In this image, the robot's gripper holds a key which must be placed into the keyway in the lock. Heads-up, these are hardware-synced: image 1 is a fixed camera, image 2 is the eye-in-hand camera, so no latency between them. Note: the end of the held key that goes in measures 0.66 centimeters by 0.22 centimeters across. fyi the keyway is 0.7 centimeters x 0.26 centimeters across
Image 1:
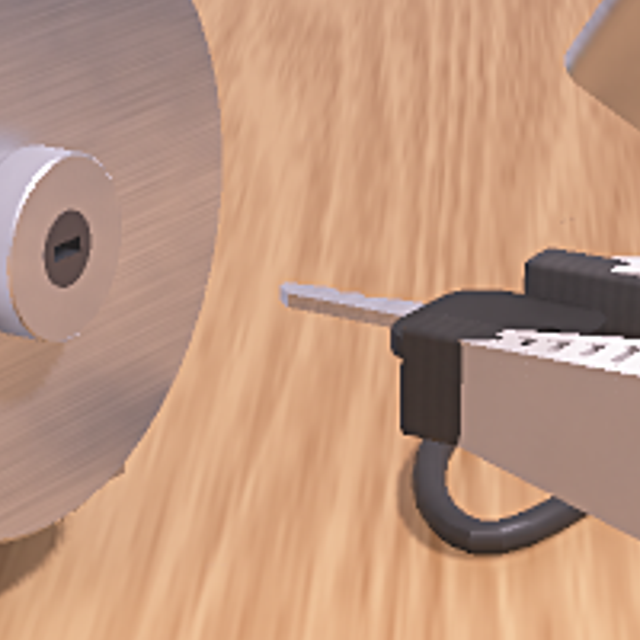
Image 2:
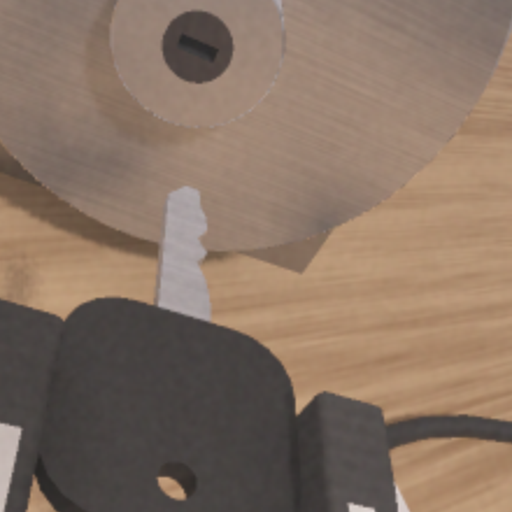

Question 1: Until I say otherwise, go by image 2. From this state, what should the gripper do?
It's lined up and straight, so guide it straight in.
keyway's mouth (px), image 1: (67, 248)
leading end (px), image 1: (282, 290)
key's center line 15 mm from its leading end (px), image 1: (365, 307)
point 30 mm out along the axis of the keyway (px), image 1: (220, 279)
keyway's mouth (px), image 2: (197, 48)
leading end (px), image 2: (189, 194)
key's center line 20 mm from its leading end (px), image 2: (183, 297)
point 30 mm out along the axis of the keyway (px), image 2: (192, 146)
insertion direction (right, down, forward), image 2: [0.02, -0.80, 0.60]
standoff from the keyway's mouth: 41.7 mm
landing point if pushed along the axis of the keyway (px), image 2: (198, 48)
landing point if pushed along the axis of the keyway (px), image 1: (67, 248)
